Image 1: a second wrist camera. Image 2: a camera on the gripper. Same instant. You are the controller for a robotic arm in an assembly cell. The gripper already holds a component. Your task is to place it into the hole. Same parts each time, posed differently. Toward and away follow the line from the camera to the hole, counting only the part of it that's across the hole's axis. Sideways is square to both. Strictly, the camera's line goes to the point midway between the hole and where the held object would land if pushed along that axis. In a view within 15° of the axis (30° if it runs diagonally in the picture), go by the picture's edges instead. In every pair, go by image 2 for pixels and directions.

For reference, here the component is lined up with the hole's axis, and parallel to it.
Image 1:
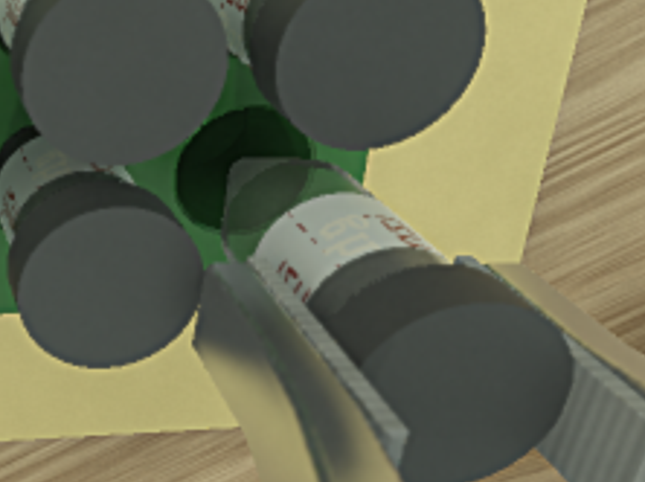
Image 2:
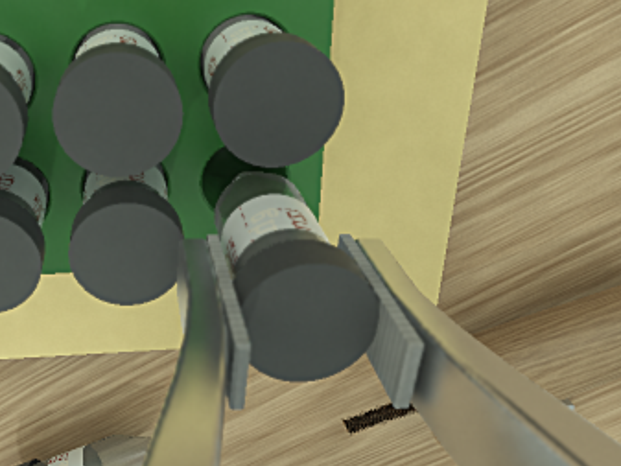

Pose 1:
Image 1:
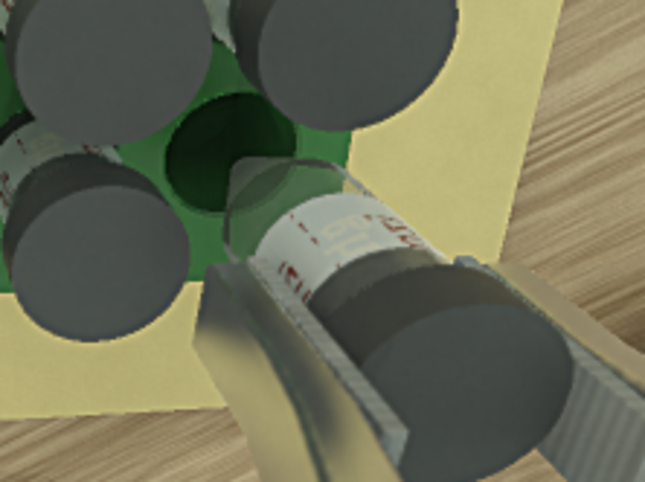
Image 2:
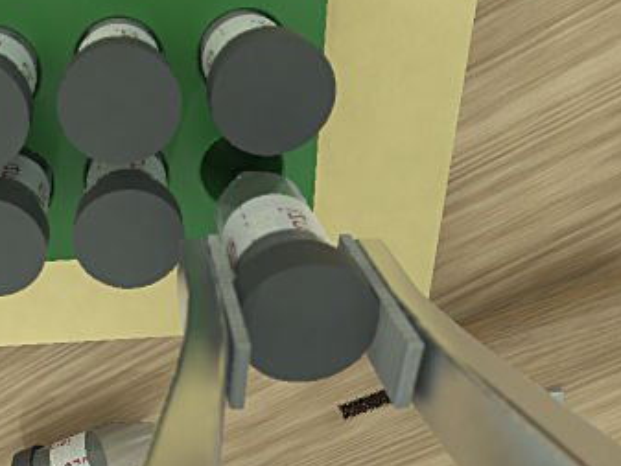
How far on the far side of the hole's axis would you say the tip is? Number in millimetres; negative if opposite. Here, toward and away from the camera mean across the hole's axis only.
0
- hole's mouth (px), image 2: x=241, y=170
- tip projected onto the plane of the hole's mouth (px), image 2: x=241, y=170
